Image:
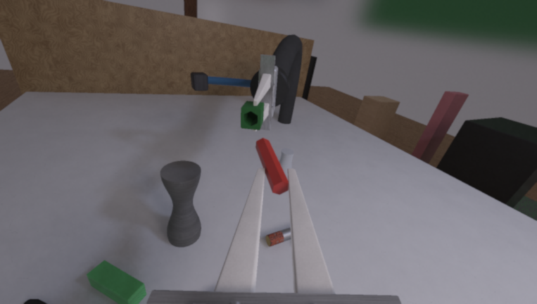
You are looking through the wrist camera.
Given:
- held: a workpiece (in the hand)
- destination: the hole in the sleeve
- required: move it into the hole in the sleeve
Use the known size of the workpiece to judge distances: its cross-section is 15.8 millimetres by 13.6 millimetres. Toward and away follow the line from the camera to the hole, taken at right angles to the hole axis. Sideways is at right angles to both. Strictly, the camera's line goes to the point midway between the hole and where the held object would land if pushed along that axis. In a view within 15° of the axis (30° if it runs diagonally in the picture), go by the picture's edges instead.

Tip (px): [262, 143]
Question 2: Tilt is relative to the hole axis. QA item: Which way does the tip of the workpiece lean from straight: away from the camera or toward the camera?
The tip leans 3° toward the camera.
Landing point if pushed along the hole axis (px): [263, 138]
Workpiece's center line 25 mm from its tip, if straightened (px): [258, 155]
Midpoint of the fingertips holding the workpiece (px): [276, 169]
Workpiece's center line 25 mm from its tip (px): [268, 159]
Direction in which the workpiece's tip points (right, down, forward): [-0.29, -0.60, 0.75]
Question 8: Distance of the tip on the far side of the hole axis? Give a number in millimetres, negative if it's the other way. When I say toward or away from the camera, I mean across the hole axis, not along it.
+15
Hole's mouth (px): [250, 118]
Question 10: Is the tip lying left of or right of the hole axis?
Right
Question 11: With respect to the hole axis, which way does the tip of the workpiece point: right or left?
Left
